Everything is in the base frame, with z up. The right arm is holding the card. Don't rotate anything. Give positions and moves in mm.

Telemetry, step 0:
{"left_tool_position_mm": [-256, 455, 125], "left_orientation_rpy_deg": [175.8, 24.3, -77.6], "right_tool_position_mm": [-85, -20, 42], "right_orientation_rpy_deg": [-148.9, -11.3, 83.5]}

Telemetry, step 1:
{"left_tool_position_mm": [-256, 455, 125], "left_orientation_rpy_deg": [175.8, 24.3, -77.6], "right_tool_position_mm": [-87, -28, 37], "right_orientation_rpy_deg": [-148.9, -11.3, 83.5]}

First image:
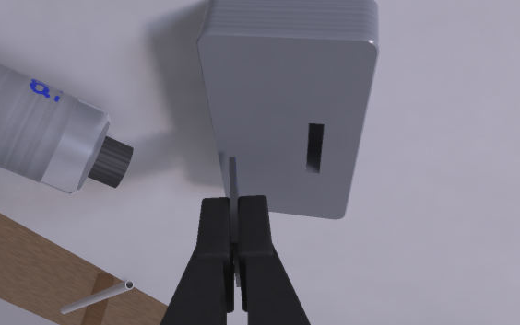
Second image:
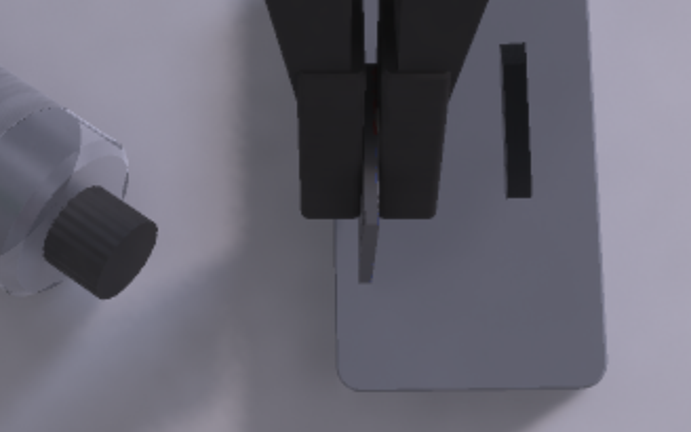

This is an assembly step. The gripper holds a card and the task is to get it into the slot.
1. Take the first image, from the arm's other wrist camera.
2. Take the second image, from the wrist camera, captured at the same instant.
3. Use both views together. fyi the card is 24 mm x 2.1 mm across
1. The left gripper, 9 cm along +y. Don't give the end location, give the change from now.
[0, 90, 0]

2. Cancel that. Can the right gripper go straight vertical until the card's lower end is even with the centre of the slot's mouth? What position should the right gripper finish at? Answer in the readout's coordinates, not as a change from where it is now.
[-87, -28, 32]
